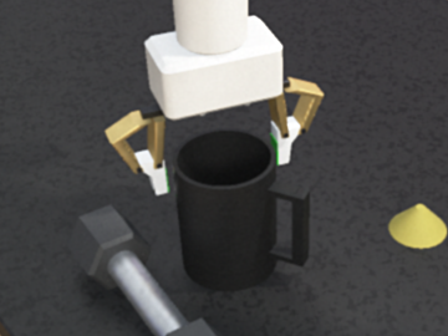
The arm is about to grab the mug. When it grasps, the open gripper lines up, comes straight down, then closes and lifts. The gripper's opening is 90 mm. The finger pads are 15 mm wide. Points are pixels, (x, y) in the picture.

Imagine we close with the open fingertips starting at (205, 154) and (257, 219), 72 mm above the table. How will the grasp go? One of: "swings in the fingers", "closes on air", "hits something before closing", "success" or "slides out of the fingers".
success
